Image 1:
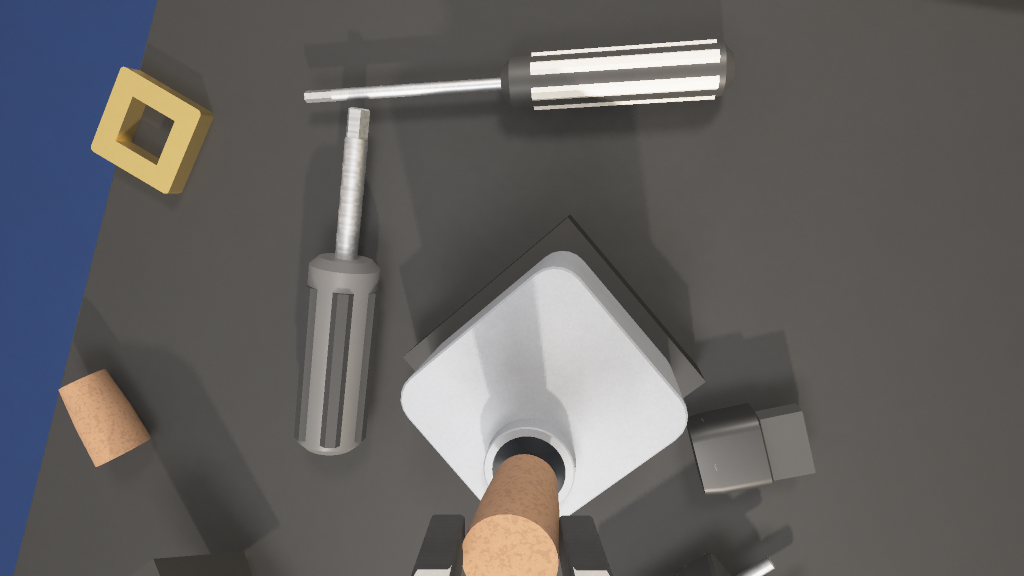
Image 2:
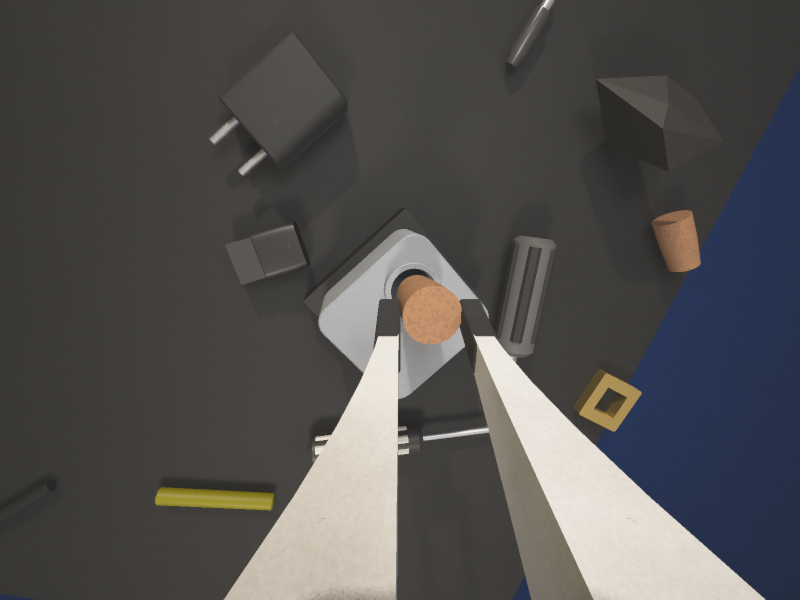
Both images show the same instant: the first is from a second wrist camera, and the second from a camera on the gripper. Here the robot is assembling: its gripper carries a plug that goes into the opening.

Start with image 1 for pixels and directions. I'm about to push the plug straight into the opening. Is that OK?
Yes. It's lined up and straight, so slide it straight in.
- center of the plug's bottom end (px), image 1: [525, 484]
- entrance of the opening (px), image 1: [528, 471]
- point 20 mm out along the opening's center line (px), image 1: [519, 509]
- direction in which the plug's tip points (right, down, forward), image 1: [0.13, -0.18, 0.98]
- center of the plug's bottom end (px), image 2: [416, 294]
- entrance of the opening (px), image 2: [413, 291]
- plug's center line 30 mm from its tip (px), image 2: [430, 313]
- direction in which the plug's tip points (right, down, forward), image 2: [-0.13, -0.24, 0.96]
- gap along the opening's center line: 6.9 mm
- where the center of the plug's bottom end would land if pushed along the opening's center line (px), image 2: [413, 290]
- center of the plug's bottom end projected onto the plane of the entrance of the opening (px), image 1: [528, 471]
